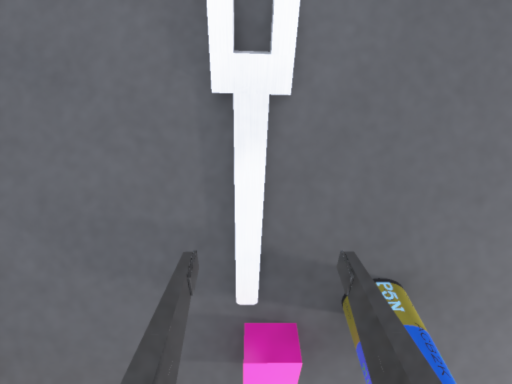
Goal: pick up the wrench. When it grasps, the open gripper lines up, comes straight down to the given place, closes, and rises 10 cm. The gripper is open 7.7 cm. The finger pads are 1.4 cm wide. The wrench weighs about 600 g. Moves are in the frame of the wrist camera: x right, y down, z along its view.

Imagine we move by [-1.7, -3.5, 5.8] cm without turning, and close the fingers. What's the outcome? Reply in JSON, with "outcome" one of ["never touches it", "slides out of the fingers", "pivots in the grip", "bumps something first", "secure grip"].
{"outcome": "secure grip"}

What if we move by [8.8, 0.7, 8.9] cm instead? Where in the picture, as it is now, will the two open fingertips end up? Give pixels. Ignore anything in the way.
[320, 241] and [408, 241]
